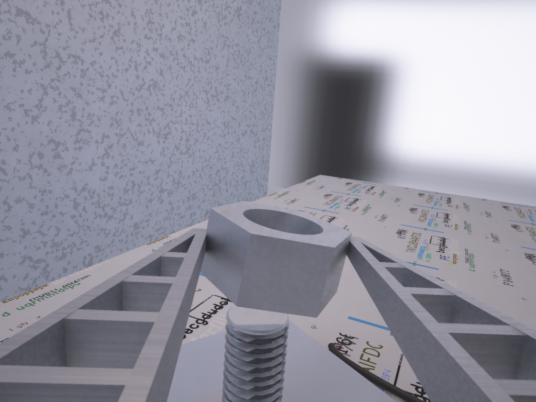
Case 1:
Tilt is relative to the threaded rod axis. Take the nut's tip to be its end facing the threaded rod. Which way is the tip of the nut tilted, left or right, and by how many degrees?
Left, 8 degrees
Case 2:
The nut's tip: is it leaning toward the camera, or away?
toward
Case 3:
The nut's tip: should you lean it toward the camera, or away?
away
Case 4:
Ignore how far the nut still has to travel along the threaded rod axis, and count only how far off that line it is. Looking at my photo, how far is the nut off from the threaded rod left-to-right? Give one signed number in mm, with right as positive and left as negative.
+3.1 mm
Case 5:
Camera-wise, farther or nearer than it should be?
Nearer
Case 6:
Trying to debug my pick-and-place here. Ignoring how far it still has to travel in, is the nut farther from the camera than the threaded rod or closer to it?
Closer
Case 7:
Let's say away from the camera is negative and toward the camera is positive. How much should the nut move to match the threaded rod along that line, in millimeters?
-17.0 mm
